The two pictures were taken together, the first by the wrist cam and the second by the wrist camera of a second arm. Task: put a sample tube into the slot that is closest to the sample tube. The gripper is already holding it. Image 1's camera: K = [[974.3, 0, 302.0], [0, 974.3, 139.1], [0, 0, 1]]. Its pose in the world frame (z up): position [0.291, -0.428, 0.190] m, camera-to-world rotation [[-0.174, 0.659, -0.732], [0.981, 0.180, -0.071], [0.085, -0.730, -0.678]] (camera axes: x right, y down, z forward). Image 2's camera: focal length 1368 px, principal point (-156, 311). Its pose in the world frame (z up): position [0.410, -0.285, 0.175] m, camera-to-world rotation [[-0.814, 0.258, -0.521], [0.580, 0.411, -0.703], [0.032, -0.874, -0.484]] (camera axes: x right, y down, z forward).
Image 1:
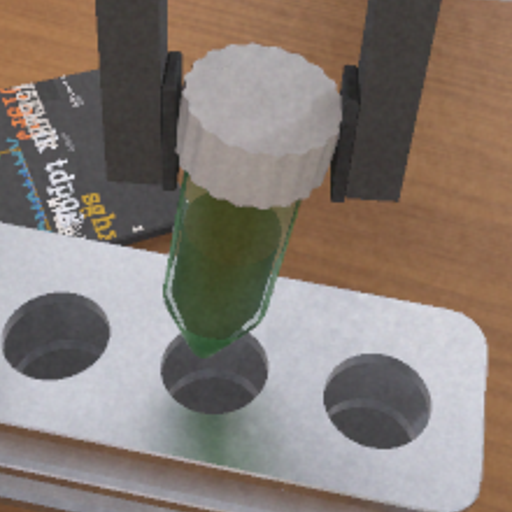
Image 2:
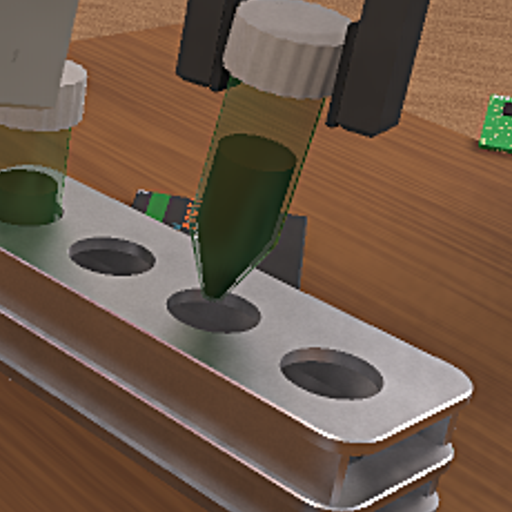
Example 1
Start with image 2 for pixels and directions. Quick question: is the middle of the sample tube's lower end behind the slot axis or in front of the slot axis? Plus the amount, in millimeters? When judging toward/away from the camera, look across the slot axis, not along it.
Behind, 4 mm

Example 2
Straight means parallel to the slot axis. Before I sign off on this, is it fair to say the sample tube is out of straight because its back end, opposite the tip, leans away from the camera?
No

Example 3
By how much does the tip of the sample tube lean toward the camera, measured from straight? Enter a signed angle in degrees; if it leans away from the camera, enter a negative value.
-4°

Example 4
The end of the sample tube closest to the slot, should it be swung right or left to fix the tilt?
It should be swung right.

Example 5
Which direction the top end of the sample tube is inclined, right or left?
It is inclined to the right.
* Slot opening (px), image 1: (214, 366)
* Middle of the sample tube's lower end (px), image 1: (203, 347)
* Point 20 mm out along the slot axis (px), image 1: (217, 301)
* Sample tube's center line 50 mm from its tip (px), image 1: (247, 169)
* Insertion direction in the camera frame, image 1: [-0.09, 0.73, 0.68]
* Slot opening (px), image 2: (213, 310)
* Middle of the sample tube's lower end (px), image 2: (212, 296)
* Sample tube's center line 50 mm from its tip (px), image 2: (276, 92)
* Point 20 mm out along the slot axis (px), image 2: (228, 228)
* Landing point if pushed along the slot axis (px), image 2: (211, 301)
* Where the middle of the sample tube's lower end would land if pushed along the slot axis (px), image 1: (203, 351)

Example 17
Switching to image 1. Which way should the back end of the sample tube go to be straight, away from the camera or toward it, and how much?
Away from the camera, 2 degrees.

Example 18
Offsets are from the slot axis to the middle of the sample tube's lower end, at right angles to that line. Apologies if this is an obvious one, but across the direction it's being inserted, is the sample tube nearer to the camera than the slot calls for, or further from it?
further

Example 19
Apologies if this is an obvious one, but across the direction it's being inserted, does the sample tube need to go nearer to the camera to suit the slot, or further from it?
nearer
